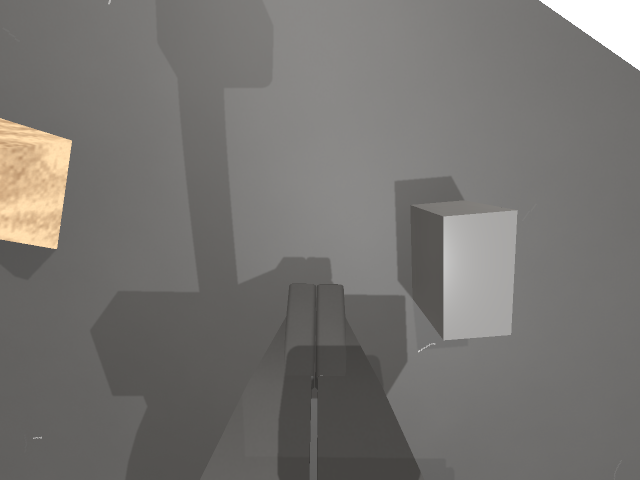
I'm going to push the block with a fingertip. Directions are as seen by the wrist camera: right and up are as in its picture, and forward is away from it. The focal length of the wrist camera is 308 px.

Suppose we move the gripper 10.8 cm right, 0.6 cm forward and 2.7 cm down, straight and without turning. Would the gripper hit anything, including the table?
Yes

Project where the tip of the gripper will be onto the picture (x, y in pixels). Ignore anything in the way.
(598, 358)

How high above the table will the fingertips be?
1.6 cm

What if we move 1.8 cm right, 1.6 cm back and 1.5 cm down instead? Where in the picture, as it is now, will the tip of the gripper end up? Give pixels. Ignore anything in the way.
(373, 348)

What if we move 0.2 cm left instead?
(311, 291)

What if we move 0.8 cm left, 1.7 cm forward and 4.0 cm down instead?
(297, 380)

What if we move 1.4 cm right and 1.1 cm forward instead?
(352, 286)

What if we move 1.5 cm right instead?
(358, 291)

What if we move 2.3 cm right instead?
(380, 291)

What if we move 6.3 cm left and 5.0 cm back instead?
(2, 332)
